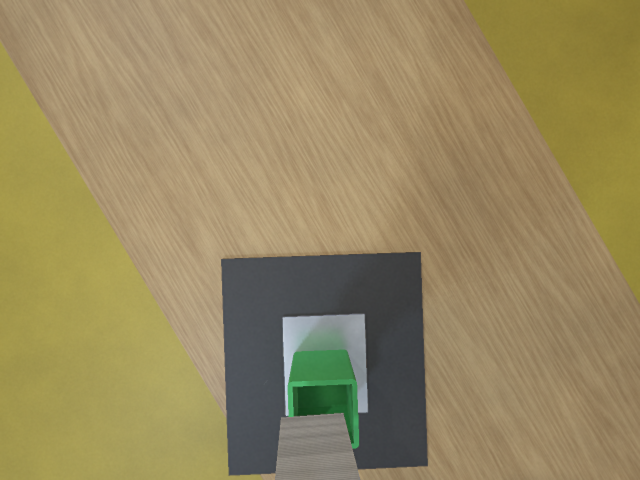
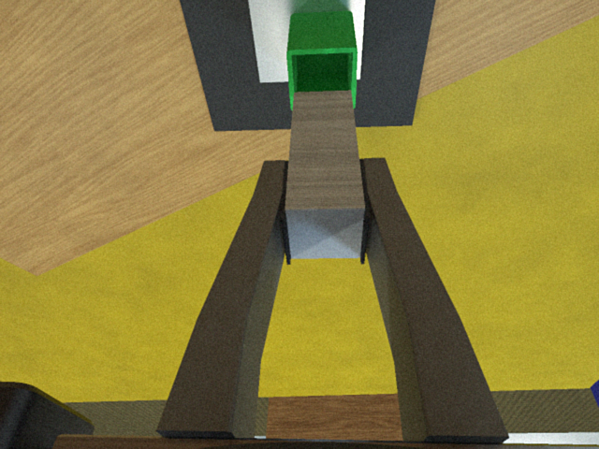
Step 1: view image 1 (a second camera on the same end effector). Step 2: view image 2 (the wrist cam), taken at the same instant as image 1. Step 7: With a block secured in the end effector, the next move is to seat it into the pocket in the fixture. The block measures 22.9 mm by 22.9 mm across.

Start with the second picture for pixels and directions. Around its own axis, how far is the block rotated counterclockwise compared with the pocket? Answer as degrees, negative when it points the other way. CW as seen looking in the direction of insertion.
0

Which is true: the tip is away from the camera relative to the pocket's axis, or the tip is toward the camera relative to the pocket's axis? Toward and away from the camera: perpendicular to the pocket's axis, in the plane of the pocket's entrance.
Away

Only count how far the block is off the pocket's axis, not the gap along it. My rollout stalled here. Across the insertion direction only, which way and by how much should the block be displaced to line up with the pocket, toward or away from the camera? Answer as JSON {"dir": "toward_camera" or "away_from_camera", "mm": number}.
{"dir": "toward_camera", "mm": 4.3}

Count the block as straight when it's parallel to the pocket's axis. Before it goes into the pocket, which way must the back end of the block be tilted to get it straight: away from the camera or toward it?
The back end must be tilted 3° away from the camera.

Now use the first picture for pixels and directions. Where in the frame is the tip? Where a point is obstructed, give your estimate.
(313, 445)

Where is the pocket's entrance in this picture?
(323, 415)

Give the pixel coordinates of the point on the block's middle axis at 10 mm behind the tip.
(314, 465)

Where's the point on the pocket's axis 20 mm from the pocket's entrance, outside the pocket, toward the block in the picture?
(325, 446)

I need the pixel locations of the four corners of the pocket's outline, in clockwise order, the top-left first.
(292, 386), (352, 384), (354, 443), (294, 446)

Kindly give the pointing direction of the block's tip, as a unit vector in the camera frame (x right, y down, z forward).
[-0.07, 0.00, 1.00]

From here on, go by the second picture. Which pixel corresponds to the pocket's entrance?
(322, 81)

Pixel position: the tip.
(322, 116)

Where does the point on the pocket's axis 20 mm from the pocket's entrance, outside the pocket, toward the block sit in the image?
(322, 107)

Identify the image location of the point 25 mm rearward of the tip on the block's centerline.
(323, 152)

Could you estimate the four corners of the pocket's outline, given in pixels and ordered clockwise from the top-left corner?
(291, 55), (353, 52), (350, 106), (295, 108)

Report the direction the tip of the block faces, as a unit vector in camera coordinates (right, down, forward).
[0.03, -0.73, 0.68]

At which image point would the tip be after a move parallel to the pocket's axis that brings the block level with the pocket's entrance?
(322, 90)

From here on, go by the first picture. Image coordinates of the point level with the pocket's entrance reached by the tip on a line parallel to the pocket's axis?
(313, 415)

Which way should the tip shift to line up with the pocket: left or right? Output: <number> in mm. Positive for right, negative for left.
4.3

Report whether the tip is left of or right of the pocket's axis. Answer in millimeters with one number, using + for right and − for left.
-4.3
